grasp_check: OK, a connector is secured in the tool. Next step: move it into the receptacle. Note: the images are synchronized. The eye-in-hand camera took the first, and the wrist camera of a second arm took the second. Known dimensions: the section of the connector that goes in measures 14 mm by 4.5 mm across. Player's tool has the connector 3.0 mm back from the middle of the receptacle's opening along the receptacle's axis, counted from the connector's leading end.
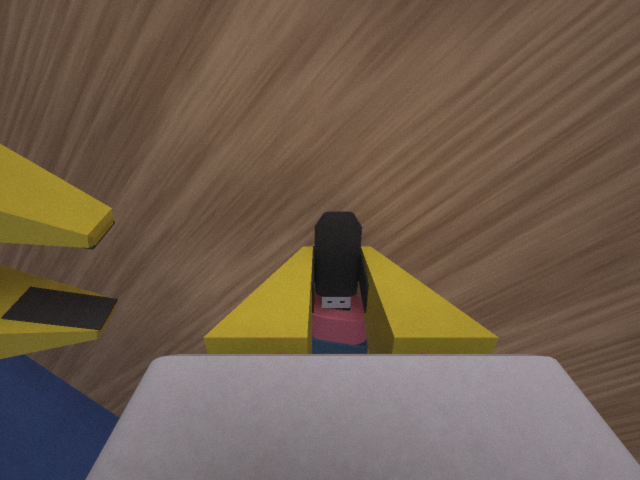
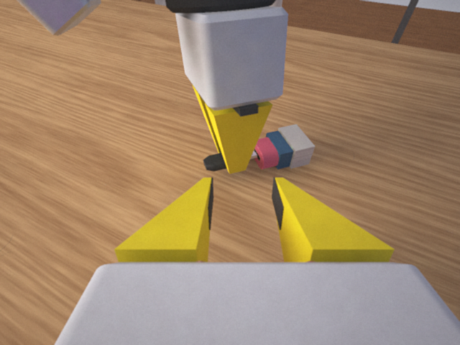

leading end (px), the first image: (335, 305)
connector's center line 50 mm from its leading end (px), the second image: (205, 164)
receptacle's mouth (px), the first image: (336, 305)
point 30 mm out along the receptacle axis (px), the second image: (228, 161)
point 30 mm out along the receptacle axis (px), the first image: (338, 256)
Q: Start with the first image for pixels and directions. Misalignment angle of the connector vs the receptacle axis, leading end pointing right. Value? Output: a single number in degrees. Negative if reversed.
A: 0
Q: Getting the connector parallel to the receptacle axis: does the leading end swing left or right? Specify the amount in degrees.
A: 0°
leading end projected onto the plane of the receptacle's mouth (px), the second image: (257, 152)
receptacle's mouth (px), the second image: (257, 155)
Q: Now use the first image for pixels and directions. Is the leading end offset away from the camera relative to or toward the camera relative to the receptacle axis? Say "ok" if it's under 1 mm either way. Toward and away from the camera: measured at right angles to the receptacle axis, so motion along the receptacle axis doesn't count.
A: toward
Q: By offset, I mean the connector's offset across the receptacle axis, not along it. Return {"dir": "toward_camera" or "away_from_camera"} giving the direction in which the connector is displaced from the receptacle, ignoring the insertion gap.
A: {"dir": "toward_camera"}
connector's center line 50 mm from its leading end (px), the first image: (338, 214)
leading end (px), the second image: (254, 153)
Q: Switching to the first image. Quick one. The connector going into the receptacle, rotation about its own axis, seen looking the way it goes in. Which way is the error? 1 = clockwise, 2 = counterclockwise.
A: 2
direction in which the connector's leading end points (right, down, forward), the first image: [0.00, 0.87, 0.50]
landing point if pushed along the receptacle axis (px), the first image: (335, 309)
